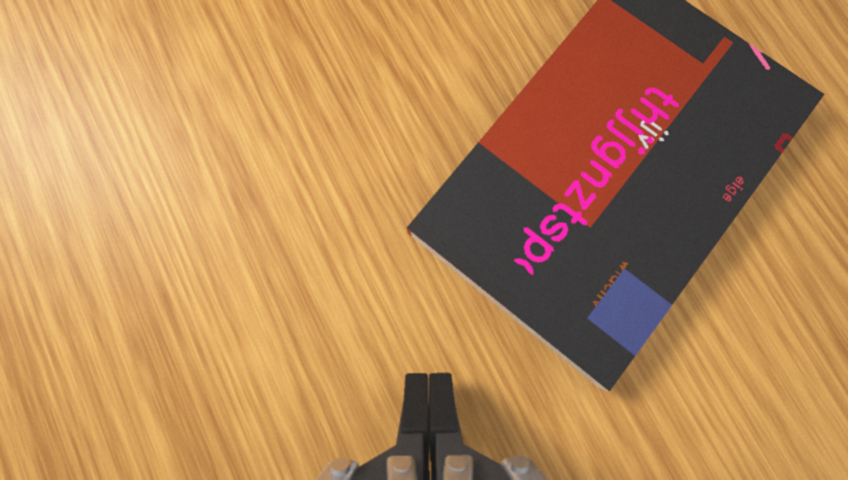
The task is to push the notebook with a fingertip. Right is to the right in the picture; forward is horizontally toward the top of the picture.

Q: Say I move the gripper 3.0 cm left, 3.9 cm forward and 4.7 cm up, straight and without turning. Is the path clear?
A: Yes

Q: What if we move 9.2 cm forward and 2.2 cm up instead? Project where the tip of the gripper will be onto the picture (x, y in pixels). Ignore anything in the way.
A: [428, 119]
